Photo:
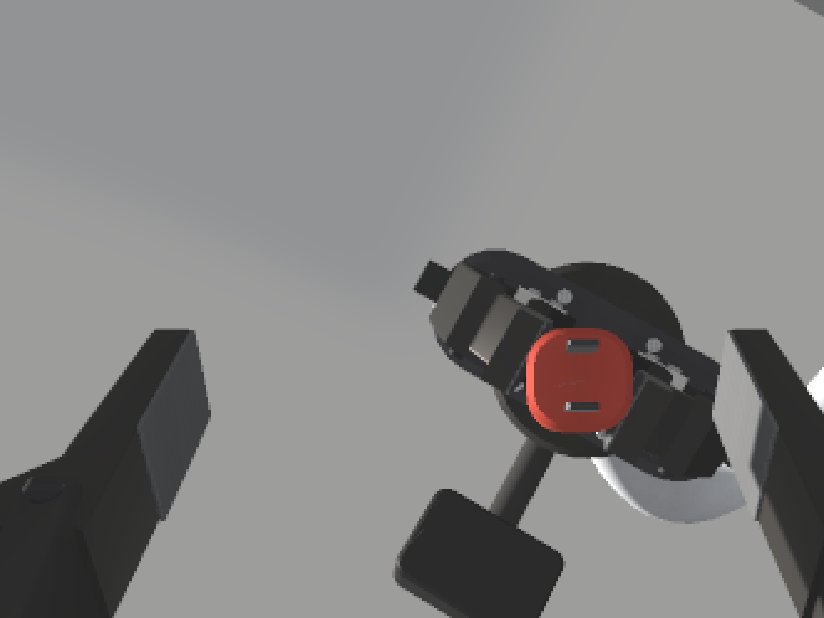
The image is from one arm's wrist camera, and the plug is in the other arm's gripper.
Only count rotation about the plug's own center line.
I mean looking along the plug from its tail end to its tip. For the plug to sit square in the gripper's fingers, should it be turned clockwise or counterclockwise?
counterclockwise
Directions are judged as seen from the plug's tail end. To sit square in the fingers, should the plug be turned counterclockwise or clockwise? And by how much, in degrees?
29 degrees counterclockwise
